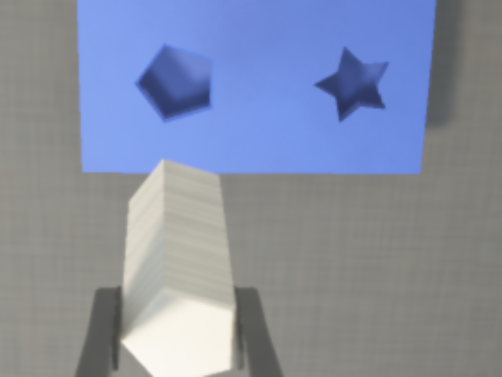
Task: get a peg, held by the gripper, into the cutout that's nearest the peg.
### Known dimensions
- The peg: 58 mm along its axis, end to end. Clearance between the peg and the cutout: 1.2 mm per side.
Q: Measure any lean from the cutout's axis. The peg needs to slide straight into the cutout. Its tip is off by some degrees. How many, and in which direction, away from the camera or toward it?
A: 2 degrees, toward the camera.

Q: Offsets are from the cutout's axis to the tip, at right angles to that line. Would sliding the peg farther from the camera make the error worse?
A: Yes

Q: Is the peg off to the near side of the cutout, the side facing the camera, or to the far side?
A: far
